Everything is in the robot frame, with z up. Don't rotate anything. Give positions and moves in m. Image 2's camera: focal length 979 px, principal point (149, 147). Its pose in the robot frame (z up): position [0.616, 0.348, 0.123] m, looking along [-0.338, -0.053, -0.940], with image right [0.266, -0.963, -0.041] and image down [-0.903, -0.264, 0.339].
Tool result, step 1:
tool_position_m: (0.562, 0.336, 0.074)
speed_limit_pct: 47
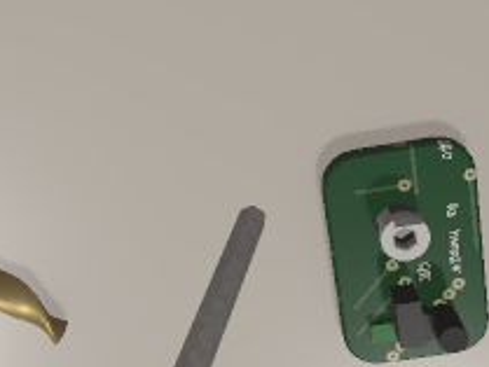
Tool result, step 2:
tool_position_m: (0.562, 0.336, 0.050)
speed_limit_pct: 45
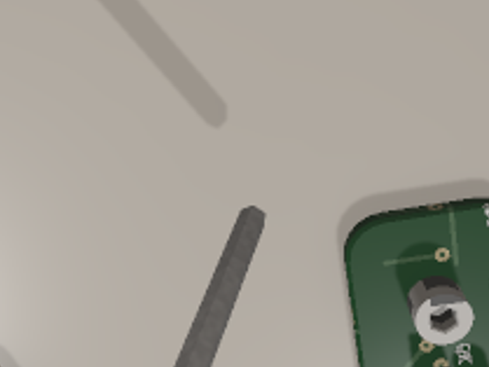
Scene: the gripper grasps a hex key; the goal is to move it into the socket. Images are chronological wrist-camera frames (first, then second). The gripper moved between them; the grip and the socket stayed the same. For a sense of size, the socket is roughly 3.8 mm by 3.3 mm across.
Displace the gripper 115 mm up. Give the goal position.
(0.562, 0.336, 0.165)
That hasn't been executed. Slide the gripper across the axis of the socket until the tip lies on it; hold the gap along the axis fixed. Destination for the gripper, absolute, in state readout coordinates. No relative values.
(0.554, 0.307, 0.050)
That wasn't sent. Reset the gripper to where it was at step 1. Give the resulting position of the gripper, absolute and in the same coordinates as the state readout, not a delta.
(0.562, 0.336, 0.074)
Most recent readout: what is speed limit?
45%
